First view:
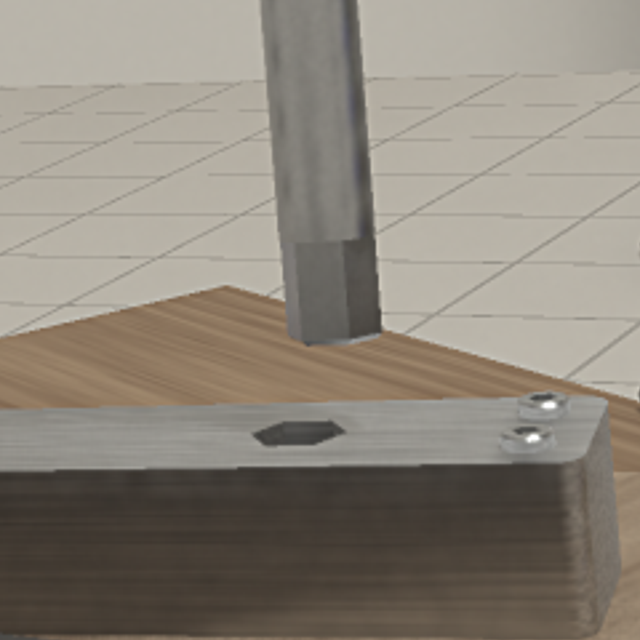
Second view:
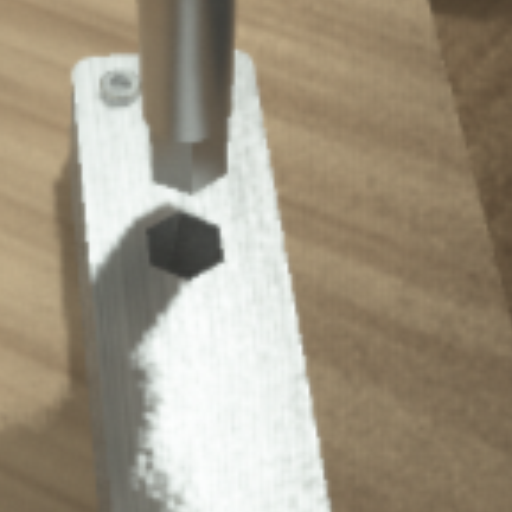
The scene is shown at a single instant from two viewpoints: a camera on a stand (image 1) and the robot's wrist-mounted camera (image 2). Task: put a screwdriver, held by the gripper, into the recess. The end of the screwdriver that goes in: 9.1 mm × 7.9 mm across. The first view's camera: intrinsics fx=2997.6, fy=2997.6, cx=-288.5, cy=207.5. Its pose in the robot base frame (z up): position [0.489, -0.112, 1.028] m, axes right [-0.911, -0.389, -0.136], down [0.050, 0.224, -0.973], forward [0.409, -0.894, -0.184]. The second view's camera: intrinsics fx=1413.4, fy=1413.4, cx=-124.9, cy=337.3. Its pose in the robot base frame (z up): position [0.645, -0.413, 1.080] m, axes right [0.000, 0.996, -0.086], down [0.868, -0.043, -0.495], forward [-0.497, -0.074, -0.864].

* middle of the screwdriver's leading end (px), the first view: (335, 339)
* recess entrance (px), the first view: (298, 433)
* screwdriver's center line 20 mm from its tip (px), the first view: (318, 132)
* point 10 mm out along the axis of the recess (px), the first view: (288, 333)
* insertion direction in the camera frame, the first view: [0.14, 0.97, 0.18]
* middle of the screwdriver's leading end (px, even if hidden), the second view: (187, 164)
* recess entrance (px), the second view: (185, 245)
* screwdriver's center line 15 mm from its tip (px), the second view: (186, 74)
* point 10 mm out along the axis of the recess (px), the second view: (194, 193)
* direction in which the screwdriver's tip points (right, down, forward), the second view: [0.19, 0.49, 0.85]
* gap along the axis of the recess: 9.2 mm
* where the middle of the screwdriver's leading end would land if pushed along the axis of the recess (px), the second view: (178, 212)
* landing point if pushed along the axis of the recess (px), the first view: (344, 431)

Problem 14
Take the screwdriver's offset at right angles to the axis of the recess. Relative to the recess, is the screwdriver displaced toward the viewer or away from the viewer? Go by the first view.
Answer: Toward the viewer

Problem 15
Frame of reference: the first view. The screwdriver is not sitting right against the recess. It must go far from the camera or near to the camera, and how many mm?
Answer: Far from the camera, by 0.8 mm.

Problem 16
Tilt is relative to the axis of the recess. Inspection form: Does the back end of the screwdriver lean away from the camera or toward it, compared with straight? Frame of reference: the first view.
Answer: The back end leans 6.0° away from the camera.

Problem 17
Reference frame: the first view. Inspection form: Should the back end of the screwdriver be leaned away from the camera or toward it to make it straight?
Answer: The back end should be leaned 6.0° toward the camera.

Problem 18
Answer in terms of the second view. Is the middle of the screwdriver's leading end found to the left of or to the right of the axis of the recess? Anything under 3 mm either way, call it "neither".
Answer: neither

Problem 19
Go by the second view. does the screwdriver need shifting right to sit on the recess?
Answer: yes

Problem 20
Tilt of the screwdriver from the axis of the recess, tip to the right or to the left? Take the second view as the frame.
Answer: right

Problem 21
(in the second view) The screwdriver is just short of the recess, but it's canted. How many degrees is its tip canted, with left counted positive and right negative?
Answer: -5.9°
